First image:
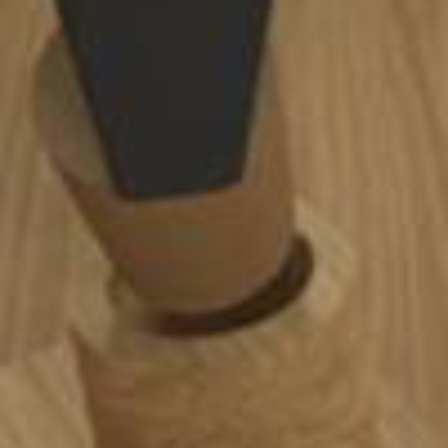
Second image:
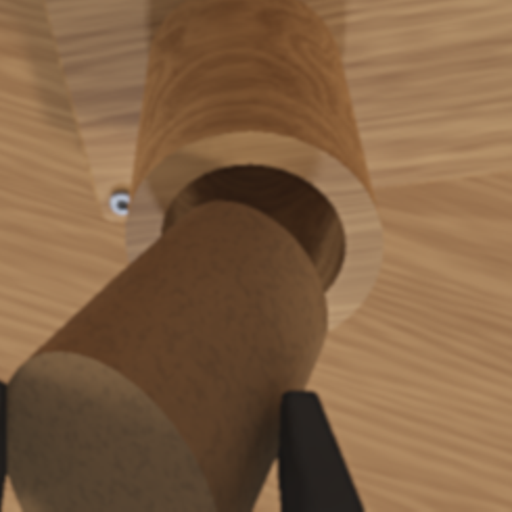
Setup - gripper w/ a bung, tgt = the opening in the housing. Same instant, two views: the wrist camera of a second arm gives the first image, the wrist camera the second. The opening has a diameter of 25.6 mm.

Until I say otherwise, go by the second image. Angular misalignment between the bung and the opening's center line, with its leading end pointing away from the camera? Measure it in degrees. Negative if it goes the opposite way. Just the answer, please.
9
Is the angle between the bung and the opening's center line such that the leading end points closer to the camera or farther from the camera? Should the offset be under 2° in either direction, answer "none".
farther
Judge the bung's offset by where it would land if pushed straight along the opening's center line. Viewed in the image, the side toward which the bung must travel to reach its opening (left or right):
Right
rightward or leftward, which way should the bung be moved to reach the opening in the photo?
rightward
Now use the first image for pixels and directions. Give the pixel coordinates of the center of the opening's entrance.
[211, 273]
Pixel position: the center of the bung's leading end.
[201, 226]
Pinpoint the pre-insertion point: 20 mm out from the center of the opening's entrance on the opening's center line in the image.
[188, 135]
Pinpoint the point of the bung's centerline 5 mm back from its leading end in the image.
[195, 206]
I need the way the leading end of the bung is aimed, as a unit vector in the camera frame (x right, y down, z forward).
[0.03, 0.58, 0.82]
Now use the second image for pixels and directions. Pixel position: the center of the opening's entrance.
[252, 243]
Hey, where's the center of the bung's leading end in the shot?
[244, 287]
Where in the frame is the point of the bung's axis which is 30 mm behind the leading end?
[119, 462]
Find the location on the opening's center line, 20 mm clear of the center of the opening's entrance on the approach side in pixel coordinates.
[258, 373]
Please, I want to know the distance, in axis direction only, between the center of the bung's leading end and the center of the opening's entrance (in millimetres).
7.9 mm
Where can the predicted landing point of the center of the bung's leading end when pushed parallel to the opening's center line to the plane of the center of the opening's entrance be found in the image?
[243, 240]
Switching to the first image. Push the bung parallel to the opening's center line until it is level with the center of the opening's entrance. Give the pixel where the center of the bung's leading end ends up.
[210, 280]
